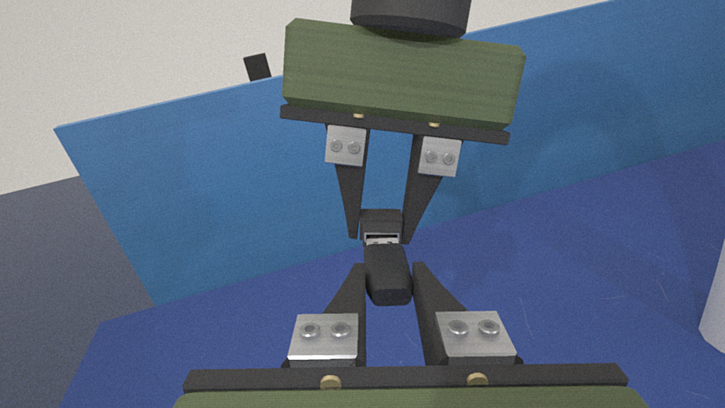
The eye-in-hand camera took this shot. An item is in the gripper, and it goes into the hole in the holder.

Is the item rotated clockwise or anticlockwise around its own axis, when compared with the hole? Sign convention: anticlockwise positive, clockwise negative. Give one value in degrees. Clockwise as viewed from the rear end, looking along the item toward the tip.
2
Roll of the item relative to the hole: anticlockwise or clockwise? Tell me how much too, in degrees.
2° anticlockwise
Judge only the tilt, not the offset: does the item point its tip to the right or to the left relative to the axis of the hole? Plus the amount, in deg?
2° left
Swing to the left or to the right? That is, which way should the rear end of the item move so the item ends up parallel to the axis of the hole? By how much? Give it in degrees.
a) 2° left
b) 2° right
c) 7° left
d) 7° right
a
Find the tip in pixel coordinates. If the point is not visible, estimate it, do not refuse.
[381, 242]
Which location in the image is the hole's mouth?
[381, 239]
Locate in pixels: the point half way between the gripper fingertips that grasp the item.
[388, 276]
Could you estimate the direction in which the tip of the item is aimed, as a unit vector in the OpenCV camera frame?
[-0.03, -0.37, 0.93]
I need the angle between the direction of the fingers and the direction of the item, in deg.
2
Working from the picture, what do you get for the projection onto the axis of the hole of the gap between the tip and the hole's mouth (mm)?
3.3
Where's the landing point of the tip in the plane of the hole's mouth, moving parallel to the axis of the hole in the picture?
[381, 239]
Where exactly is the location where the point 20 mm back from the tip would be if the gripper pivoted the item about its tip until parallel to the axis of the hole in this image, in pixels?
[384, 264]
